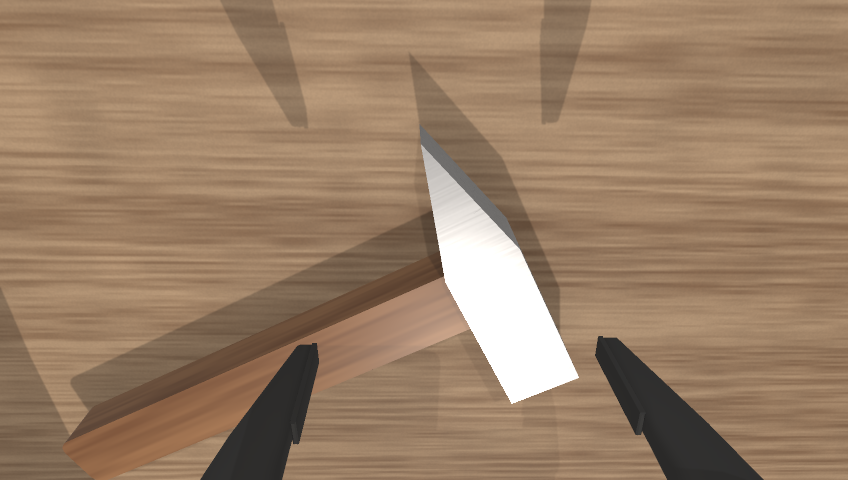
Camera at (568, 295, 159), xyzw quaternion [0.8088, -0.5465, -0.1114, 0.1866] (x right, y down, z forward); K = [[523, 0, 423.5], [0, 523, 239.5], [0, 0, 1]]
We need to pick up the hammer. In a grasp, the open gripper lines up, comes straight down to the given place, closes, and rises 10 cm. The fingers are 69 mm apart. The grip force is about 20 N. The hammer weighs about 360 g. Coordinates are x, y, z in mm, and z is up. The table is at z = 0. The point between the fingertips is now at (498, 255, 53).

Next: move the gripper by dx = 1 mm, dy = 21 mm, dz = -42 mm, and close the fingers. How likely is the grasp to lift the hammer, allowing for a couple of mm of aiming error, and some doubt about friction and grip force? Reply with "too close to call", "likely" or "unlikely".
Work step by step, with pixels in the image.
Open fingertips: (275, 246) and (495, 242)
Their height above the table: 11 mm
Way in: a finger hits the hammer at (504, 268).
Answer: unlikely

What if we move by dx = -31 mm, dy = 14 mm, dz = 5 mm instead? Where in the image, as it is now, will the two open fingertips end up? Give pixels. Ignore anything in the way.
(226, 442) and (495, 435)

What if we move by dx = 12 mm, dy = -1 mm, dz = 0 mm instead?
(337, 316) and (624, 310)

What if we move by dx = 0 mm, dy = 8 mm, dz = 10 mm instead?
(275, 370) and (579, 362)

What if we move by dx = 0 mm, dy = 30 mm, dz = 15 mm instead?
(167, 354) and (494, 346)

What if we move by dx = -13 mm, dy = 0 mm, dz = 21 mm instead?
(286, 454) and (597, 446)

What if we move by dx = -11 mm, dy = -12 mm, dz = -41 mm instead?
(362, 311) and (569, 306)

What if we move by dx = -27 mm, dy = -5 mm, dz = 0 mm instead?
(304, 433) and (560, 426)
